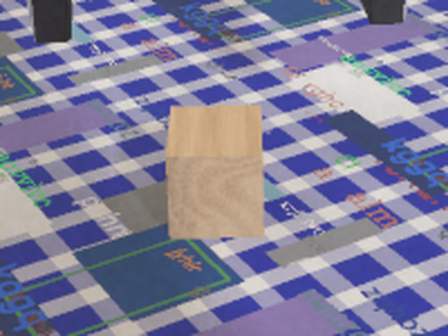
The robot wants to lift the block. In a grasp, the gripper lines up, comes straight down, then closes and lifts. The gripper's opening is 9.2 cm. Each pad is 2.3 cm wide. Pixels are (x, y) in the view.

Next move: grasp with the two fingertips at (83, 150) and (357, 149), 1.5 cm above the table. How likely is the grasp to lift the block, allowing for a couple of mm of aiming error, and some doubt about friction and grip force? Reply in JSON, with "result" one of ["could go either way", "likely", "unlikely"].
{"result": "likely"}
